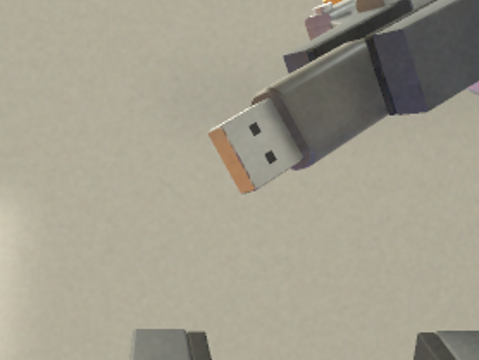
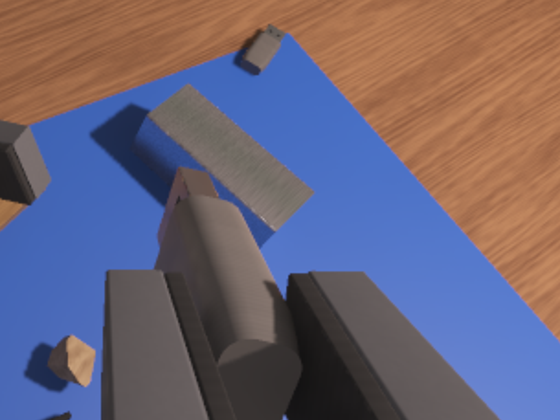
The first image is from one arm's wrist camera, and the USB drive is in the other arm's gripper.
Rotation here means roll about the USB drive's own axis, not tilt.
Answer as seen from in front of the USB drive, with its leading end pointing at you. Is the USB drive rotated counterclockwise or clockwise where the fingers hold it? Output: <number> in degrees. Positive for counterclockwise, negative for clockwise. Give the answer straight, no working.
13
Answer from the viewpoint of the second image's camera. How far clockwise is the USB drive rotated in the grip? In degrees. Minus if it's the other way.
13
